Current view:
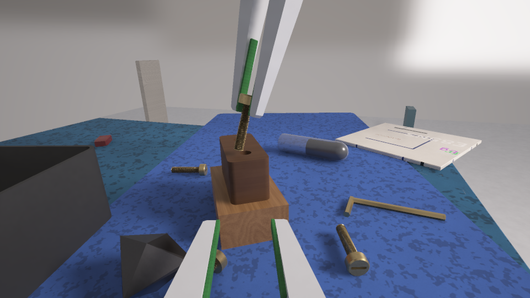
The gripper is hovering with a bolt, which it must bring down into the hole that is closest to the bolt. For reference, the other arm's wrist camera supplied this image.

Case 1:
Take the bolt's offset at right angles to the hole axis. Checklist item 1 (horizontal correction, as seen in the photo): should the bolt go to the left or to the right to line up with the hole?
Right

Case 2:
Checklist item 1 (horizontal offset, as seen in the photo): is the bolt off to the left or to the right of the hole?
Left

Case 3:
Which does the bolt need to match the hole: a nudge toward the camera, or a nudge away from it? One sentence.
It needs a nudge away from the camera.

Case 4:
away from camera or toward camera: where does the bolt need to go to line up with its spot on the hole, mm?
away from camera, 3.6 mm

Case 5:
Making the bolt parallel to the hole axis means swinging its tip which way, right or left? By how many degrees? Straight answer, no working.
15° right

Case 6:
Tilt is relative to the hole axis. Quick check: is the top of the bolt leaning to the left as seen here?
No.

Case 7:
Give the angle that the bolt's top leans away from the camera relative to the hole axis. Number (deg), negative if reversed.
+6

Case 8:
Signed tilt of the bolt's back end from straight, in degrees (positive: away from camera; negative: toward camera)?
+6°

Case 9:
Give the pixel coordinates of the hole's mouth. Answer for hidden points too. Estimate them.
(245, 152)

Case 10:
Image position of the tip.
(238, 149)

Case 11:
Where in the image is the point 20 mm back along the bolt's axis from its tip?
(245, 117)

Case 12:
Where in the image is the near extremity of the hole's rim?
(245, 154)

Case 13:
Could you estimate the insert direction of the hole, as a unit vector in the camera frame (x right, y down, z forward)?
[0.03, 0.94, 0.33]

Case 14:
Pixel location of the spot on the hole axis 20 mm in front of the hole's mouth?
(243, 121)

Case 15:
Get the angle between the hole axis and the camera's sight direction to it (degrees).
70

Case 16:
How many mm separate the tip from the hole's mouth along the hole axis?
3.5 mm

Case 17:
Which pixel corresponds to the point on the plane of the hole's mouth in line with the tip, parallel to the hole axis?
(238, 155)
